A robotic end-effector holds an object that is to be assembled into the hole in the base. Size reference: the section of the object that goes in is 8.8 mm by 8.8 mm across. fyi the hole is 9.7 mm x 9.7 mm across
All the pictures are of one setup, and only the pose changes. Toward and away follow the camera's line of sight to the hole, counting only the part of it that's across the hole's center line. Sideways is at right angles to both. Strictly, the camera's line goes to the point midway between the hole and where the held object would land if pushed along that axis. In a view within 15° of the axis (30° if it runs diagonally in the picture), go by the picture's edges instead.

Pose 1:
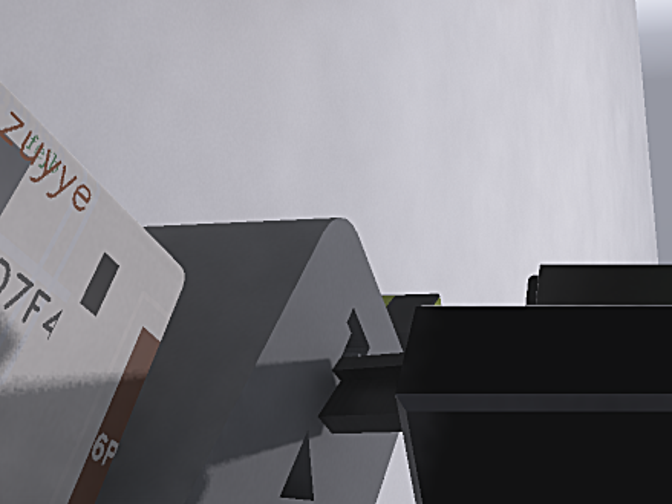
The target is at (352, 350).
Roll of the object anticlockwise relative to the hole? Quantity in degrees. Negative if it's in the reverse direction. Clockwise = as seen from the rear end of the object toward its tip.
-1
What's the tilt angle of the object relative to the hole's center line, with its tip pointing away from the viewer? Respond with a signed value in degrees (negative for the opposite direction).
21
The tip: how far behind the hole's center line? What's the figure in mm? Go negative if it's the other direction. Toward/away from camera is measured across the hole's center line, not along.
-6.5

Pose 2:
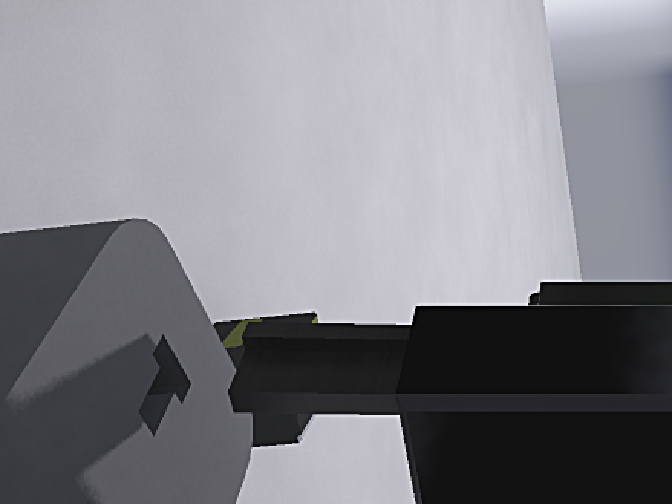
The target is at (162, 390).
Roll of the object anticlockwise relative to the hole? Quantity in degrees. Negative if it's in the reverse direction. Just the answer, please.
0
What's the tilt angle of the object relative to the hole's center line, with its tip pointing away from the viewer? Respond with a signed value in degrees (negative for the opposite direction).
-7
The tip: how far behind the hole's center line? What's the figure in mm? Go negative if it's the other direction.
2.9

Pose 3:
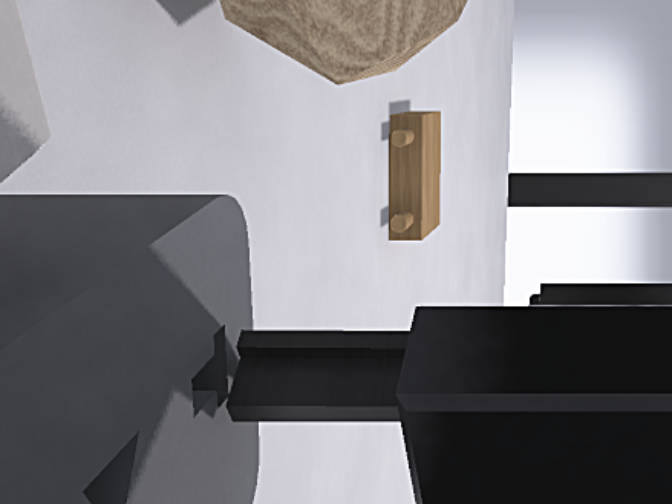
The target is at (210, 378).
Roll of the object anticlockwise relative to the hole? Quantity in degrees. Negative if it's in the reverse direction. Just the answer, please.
34
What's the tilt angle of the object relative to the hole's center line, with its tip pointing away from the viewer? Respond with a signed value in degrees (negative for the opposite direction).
-3
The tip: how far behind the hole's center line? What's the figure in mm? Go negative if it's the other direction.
4.2

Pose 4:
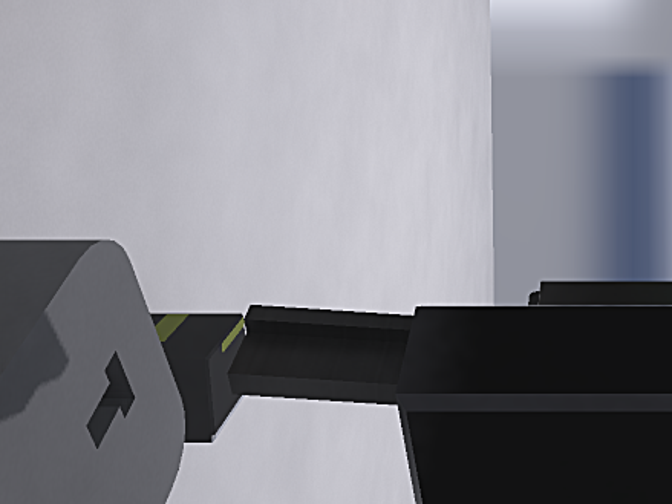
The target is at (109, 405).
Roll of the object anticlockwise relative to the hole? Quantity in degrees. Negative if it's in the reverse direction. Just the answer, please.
0
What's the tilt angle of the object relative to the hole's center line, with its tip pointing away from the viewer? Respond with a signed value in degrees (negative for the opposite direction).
-2
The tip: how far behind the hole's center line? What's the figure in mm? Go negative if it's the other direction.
-5.2

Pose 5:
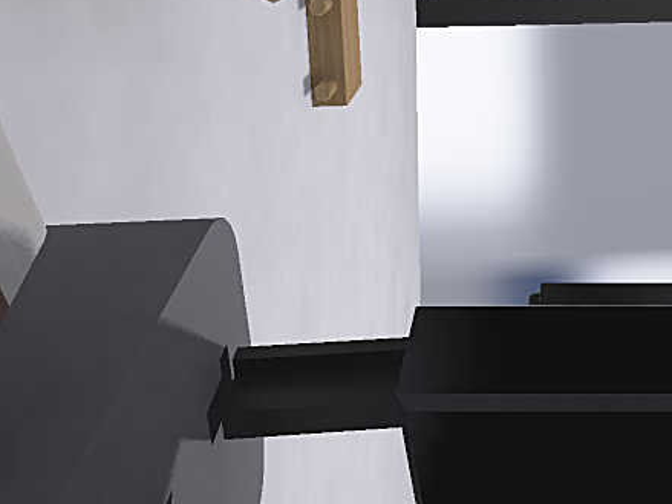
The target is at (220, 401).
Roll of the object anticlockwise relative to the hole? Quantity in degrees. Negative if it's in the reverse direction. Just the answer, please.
0
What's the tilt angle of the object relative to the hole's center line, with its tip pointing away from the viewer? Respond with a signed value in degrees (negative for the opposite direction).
0
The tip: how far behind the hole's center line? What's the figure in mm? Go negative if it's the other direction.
0.0

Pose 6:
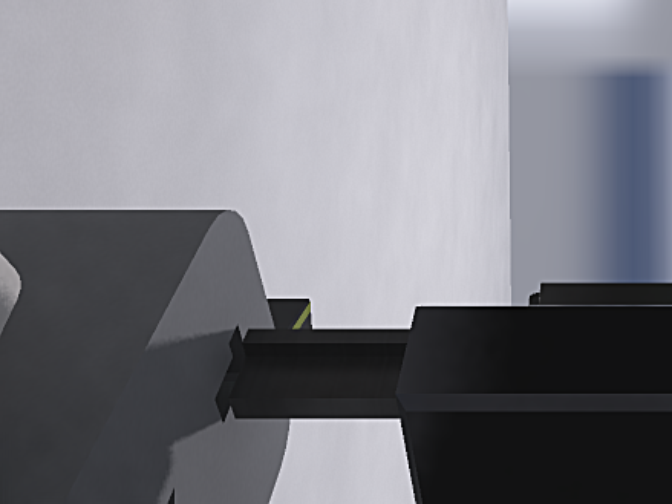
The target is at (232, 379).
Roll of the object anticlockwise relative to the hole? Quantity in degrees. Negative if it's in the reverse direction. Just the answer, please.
0
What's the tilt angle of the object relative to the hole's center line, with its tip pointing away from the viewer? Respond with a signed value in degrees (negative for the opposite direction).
0
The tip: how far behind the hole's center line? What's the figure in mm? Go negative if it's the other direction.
0.0

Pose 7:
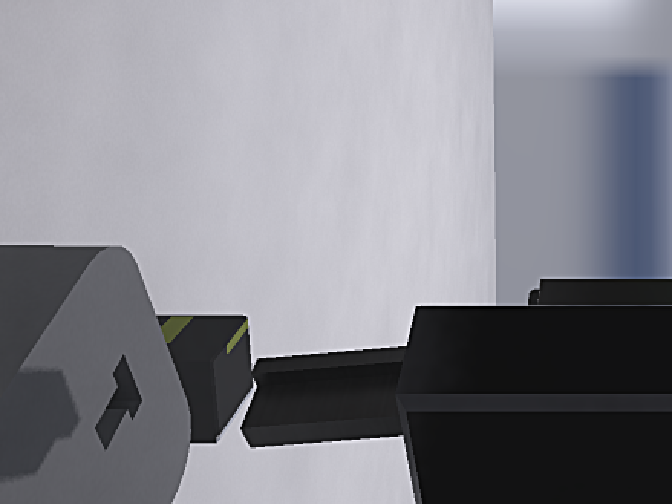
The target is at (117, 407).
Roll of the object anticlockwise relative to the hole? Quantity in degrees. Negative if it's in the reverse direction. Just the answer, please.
0
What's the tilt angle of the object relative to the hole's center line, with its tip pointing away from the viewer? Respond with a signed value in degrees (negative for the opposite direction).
6
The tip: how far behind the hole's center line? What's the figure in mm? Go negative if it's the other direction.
-1.8
